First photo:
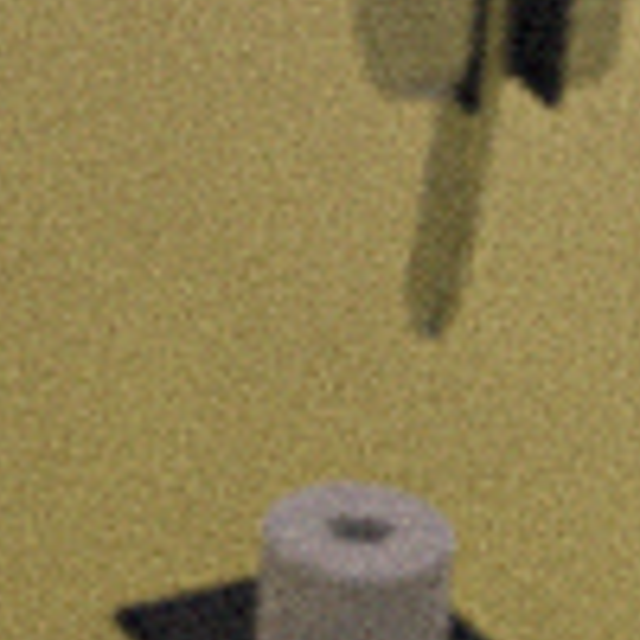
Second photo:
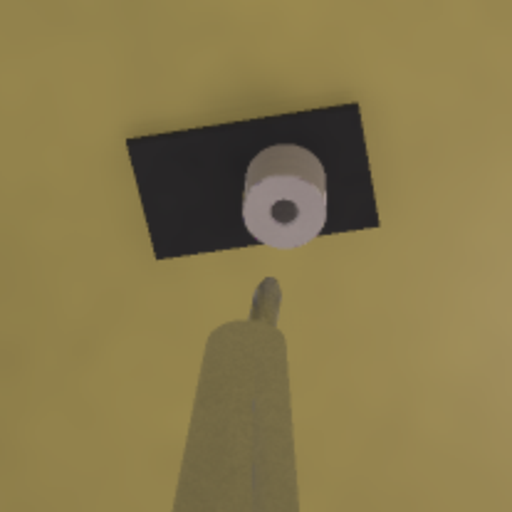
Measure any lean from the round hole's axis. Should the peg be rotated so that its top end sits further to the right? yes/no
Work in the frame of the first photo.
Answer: no

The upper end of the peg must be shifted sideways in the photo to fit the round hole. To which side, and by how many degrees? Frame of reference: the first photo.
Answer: Left, 4°

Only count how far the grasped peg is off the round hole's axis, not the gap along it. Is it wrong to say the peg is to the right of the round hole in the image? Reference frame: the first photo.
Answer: No

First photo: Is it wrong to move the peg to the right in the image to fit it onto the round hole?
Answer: Yes

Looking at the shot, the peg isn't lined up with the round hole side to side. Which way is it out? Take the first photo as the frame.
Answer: Right

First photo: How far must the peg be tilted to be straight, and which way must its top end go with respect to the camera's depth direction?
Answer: 4 degrees, top end away from the camera

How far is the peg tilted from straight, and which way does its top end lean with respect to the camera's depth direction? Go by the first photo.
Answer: 4 degrees, top end toward the camera

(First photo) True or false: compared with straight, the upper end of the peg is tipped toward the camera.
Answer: True
